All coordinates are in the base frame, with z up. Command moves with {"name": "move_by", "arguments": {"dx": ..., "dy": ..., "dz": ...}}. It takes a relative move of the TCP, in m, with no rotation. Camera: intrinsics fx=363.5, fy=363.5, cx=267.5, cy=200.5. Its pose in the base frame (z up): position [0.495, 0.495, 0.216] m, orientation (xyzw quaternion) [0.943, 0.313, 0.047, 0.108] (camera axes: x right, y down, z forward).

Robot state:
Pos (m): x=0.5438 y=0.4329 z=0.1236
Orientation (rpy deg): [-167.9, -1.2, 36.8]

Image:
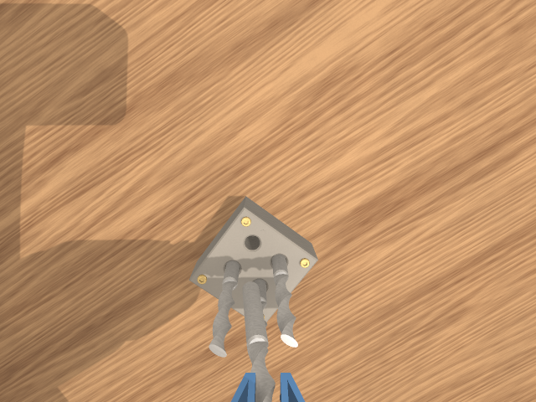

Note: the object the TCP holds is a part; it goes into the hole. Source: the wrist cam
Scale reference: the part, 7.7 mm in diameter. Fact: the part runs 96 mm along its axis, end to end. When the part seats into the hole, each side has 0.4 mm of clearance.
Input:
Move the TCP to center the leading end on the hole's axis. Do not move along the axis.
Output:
{"name": "move_by", "arguments": {"dx": -0.0059, "dy": 0.0082, "dz": 0.0000}}
